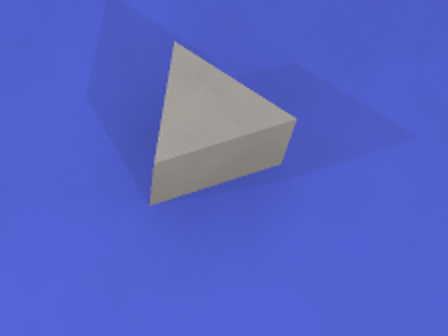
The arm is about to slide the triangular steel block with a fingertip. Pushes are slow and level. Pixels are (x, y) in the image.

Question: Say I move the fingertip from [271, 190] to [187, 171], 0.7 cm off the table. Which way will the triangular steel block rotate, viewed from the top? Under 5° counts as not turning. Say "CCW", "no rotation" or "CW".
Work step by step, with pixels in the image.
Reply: In the image, it goes mostly left.
The center of mass is at [203, 129]. Projected to the push's height, it's at [201, 140].
The push's line passes below the center of mass.
Pushing left, below the center of mass, turns it clockwise.
Answer: CW
